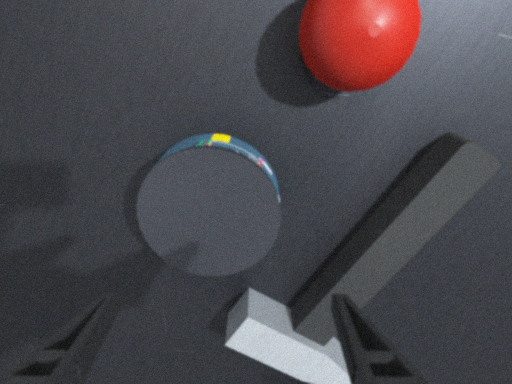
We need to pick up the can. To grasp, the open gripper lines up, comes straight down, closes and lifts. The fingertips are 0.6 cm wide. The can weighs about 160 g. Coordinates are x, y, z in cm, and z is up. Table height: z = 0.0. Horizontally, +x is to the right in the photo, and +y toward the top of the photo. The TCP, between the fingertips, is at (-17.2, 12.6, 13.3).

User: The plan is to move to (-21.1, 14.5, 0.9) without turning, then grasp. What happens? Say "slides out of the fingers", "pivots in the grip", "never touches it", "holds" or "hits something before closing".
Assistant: hits something before closing

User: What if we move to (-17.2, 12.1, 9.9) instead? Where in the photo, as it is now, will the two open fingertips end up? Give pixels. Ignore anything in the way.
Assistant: (153, 251) and (312, 251)

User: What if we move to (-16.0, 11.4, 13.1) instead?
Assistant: (167, 326) and (365, 326)

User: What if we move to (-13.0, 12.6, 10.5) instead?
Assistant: (259, 248) and (429, 248)
